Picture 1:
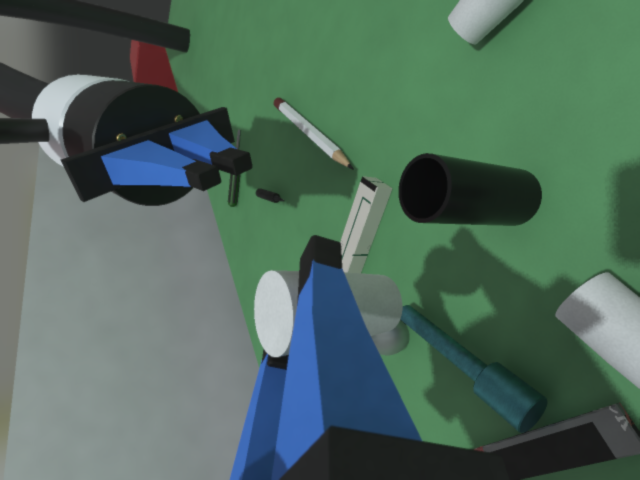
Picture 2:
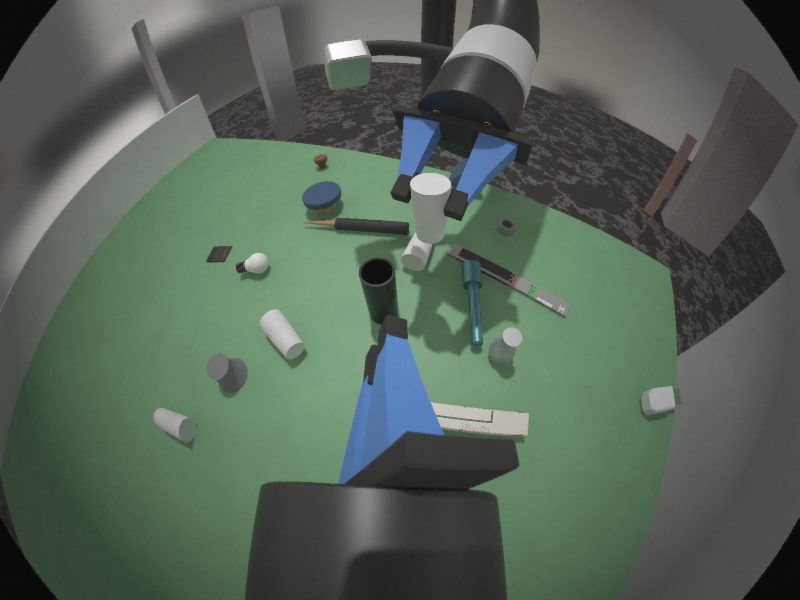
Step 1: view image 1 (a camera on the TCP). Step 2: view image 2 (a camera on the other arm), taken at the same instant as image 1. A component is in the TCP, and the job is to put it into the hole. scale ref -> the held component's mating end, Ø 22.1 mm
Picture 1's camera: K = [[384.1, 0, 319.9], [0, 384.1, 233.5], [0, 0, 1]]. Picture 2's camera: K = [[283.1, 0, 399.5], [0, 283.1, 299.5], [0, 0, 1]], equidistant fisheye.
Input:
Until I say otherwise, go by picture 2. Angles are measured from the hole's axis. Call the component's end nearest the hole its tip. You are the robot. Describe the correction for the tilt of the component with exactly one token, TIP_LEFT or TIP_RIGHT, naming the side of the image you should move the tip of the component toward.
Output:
TIP_LEFT
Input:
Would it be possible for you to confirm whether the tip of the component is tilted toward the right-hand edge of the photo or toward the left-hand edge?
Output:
It is tilted toward the right-hand edge.
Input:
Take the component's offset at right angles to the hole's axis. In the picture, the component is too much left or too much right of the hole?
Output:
Too much right
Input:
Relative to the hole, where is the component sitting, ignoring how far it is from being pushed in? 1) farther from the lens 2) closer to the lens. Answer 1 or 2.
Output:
1
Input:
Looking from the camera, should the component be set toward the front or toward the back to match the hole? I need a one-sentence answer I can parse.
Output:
It should be set toward the front.
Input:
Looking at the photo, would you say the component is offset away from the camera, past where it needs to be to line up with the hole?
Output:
Yes
